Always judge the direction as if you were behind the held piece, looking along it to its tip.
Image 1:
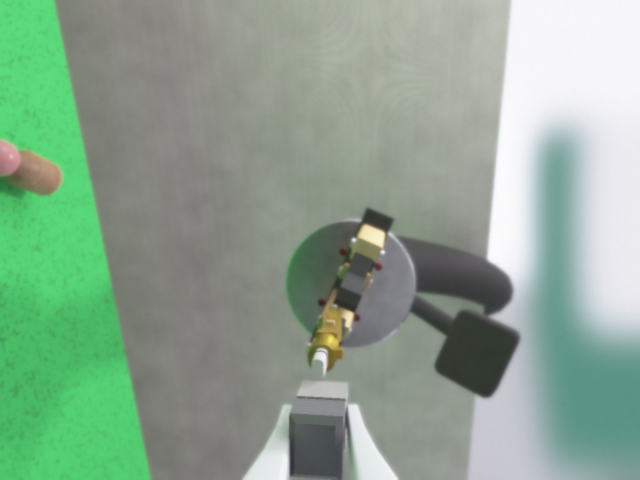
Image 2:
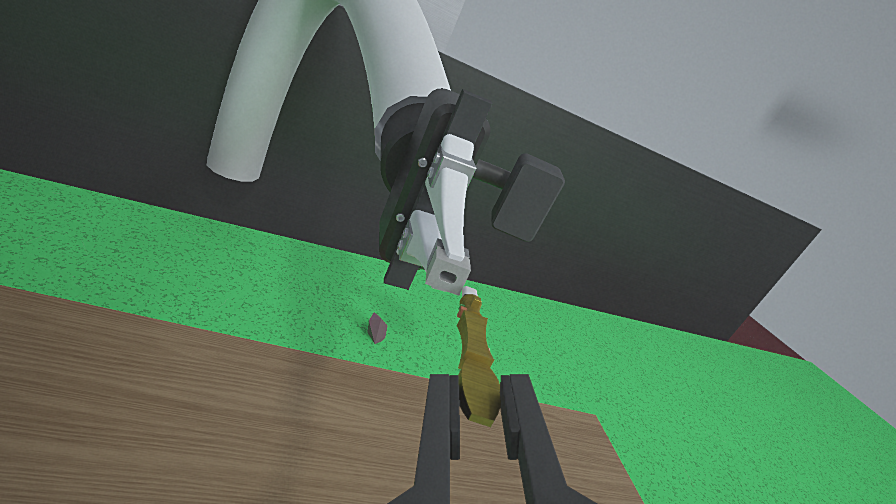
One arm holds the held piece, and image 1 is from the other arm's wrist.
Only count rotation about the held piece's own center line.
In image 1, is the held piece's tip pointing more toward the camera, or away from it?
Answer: toward

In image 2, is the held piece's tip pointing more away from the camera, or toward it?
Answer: away

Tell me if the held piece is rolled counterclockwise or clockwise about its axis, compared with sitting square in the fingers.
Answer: clockwise
